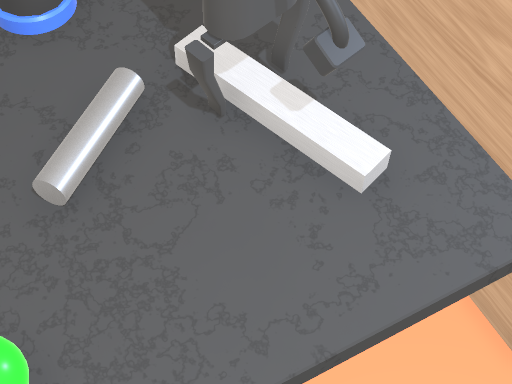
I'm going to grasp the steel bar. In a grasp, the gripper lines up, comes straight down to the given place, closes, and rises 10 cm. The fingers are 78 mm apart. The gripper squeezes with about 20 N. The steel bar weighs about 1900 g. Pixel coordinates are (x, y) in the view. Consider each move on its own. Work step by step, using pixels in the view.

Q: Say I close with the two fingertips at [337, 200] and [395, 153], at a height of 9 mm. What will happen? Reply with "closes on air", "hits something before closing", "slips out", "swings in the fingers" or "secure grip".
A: Way in: clear.
The fingers overlap it by 17 mm from their tips.
Width at the pads: 39 mm
Once gripped, the pads press on it head-on.
Weight: about 1900 g
Center of mass: [277, 104], 114 mm horizontally from the middle of where it's gripped
That's more twist than the pads can resist.
Answer: swings in the fingers

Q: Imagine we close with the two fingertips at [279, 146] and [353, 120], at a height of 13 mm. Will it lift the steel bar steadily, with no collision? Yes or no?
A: Way in: clear.
The fingers overlap it by 13 mm from their tips.
Width at the pads: 49 mm
Once gripped, the pads press on it about 20° from head-on.
Weight: about 1900 g
Center of mass: [277, 104], 51 mm horizontally from the middle of where it's gripped
That's more twist than the pads can resist.
Answer: No
